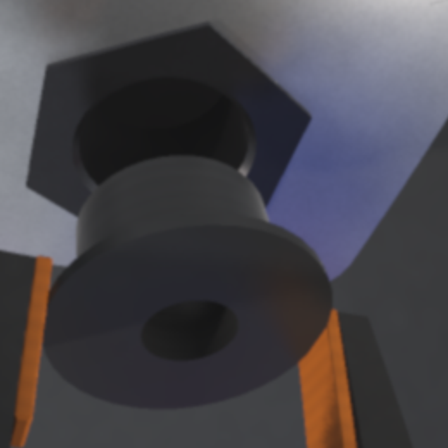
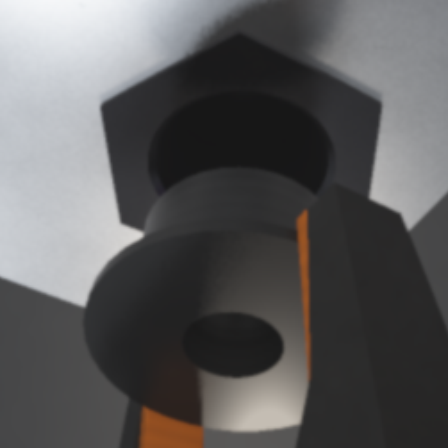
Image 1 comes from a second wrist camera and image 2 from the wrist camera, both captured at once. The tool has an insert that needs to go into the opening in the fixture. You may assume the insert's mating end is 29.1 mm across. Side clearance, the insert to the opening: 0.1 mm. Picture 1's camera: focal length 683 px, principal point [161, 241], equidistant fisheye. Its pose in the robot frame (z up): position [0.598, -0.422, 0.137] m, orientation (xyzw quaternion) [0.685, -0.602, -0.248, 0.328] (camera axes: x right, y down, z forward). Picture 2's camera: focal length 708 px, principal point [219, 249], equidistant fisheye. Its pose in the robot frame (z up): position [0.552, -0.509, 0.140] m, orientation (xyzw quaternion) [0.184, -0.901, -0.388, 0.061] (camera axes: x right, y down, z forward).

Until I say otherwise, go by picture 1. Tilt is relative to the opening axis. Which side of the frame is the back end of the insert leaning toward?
Right
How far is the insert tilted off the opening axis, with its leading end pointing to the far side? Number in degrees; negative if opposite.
3
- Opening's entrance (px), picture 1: [164, 152]
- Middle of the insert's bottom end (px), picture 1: [171, 231]
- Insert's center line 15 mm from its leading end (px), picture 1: [185, 307]
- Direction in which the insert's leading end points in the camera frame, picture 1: [-0.12, -0.70, 0.70]
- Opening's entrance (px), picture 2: [241, 168]
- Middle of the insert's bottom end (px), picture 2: [240, 247]
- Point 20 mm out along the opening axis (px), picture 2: [240, 255]
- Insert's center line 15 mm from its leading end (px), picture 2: [235, 322]
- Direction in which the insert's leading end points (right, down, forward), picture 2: [0.07, -0.67, 0.74]
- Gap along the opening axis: 18.4 mm
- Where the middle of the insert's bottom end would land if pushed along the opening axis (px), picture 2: [241, 168]
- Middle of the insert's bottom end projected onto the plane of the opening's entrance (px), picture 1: [164, 152]
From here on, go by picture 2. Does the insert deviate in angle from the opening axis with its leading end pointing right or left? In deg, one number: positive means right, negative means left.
2
